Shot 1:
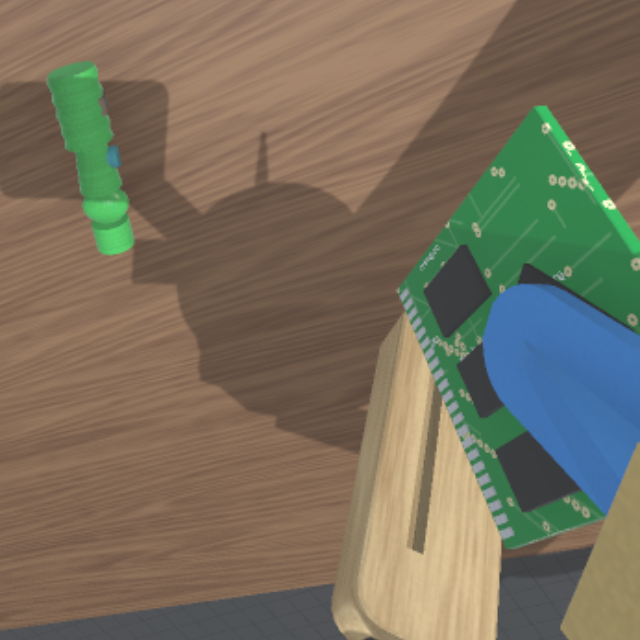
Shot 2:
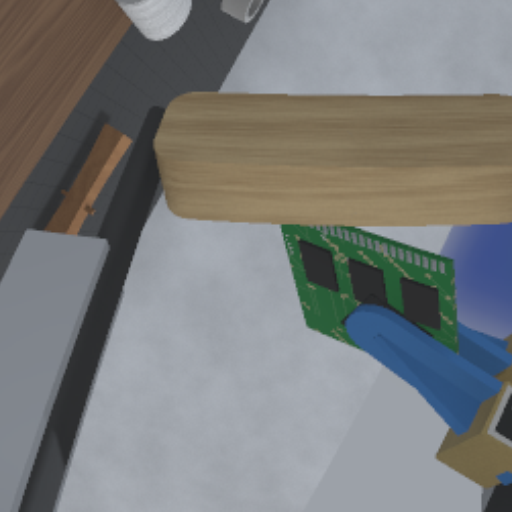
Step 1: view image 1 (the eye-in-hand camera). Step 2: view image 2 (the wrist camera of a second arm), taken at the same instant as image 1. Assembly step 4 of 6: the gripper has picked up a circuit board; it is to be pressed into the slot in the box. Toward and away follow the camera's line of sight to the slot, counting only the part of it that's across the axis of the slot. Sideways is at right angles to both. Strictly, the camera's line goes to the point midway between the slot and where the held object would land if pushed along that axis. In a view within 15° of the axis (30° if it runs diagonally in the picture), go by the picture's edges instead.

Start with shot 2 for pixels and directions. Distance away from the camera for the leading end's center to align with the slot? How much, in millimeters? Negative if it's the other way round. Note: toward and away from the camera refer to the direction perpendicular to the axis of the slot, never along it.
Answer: -3.2
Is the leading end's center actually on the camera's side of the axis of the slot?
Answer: No
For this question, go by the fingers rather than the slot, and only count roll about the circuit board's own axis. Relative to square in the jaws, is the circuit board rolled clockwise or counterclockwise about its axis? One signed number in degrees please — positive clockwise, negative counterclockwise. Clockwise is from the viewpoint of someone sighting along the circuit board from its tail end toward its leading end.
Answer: -5
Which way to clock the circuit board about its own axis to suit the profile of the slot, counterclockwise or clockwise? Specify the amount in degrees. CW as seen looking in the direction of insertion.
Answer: Clockwise, 30°
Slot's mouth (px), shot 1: (429, 434)
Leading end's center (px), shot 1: (449, 405)
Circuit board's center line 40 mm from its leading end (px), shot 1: (588, 293)
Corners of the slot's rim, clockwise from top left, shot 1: (435, 337), (449, 341), (423, 554), (406, 547)
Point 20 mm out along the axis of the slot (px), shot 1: (476, 389)
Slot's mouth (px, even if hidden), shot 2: (334, 180)
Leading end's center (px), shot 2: (358, 230)
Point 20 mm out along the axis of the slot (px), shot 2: (338, 245)
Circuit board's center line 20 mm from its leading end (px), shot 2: (368, 286)
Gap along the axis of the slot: 18.8 mm
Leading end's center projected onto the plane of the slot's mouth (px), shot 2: (356, 169)
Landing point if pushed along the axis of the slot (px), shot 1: (408, 447)
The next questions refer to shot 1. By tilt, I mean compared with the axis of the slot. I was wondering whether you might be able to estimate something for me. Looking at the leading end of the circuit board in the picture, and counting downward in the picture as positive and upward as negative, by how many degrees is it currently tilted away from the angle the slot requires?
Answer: -3°
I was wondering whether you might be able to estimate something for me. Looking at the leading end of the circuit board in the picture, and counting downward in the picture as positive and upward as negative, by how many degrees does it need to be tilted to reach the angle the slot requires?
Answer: +3°
